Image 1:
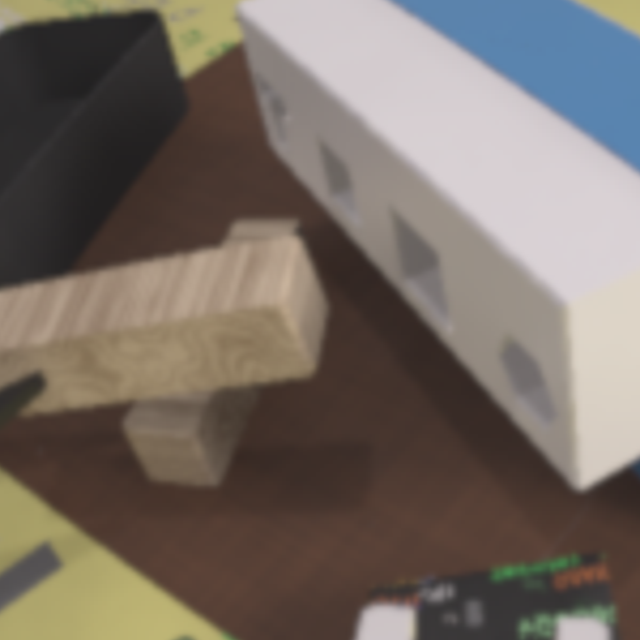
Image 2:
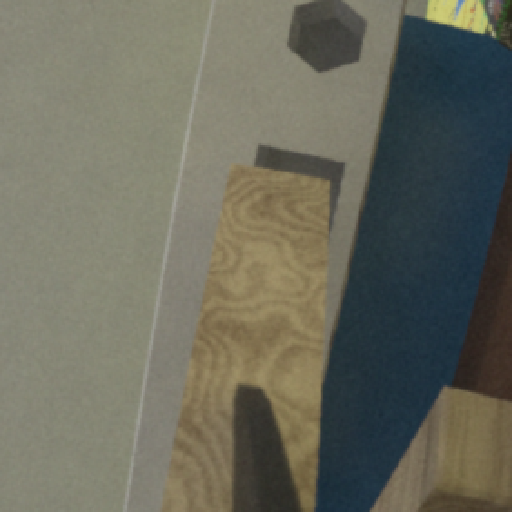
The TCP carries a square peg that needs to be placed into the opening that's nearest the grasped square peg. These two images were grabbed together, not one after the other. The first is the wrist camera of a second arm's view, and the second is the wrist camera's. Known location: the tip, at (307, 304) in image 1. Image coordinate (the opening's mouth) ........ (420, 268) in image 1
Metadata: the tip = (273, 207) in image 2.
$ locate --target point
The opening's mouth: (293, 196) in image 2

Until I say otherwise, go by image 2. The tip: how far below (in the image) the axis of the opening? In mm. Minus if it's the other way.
2
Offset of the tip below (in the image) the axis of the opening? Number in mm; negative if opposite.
2
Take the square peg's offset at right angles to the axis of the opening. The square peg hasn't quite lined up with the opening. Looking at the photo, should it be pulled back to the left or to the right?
It should be pulled back to the right.
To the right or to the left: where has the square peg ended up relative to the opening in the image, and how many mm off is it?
To the left, 3 mm
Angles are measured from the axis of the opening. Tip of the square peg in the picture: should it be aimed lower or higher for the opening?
lower
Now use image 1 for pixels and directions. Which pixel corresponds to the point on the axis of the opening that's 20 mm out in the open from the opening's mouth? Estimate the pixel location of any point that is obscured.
(346, 303)
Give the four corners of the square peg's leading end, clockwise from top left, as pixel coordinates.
(300, 241), (327, 305), (315, 367), (285, 302)
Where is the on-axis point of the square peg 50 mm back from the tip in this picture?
(123, 333)
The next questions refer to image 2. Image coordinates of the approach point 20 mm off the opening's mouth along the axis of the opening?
(289, 199)
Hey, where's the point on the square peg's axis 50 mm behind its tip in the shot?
(254, 359)
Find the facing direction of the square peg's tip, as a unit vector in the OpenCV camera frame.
[0.12, -0.80, 0.59]
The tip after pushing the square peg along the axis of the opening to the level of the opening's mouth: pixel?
(281, 202)
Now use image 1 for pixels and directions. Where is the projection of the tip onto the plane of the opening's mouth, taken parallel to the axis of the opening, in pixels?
(413, 254)
